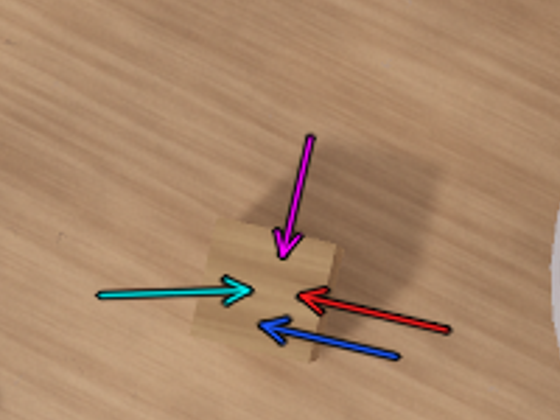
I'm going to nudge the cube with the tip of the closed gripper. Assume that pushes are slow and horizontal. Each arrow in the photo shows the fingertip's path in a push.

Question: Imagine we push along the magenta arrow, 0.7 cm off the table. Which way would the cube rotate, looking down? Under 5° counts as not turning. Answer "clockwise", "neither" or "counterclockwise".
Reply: neither
